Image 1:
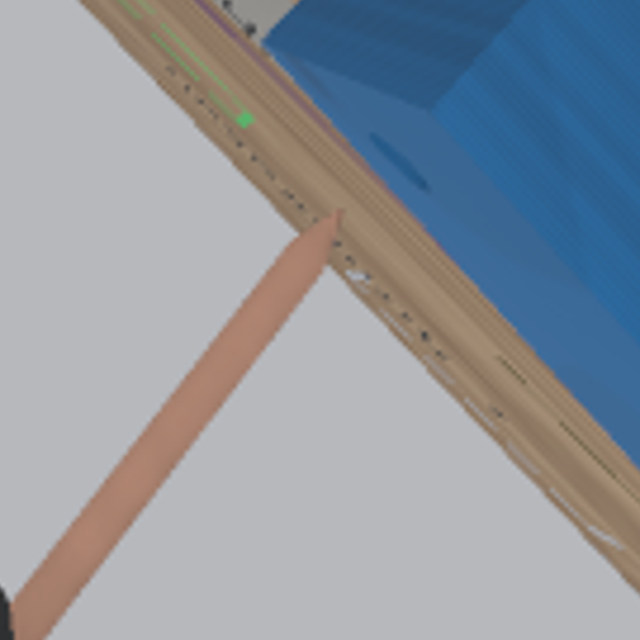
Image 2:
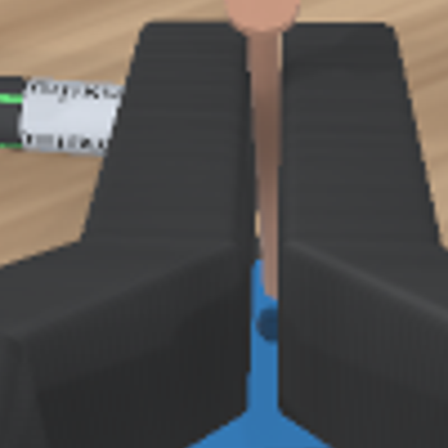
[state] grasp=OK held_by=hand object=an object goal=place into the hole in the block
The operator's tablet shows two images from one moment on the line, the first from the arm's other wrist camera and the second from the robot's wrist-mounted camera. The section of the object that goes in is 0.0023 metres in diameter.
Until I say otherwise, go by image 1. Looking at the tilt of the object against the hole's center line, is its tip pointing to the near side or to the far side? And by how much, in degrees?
far side, 4 deg
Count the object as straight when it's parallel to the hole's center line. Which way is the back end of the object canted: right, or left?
It's canted right.
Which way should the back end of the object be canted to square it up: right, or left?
It should be canted left.
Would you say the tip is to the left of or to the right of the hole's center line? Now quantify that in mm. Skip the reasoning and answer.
left, 0.5 mm
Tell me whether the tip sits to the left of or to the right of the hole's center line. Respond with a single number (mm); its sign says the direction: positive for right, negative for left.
-0.5
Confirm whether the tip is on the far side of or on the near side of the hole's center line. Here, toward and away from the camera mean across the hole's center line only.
far side
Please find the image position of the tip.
(342, 209)
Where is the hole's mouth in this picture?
(399, 162)
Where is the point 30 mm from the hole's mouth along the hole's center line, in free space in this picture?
(43, 563)
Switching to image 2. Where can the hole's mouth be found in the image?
(275, 324)
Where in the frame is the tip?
(274, 297)
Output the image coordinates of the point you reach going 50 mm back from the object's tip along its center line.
(265, 78)
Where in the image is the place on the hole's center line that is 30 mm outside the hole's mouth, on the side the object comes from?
(278, 195)
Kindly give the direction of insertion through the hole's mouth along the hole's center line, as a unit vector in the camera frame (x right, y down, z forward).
[0.03, 0.61, 0.79]
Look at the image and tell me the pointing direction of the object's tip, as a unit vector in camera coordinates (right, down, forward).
[0.05, 0.54, 0.84]
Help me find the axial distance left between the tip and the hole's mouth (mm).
4.3 mm
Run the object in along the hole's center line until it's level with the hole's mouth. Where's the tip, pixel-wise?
(274, 313)
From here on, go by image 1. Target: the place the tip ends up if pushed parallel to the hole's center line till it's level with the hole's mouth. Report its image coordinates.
(389, 157)
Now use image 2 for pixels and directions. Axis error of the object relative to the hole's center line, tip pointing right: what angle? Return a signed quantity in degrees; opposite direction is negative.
1
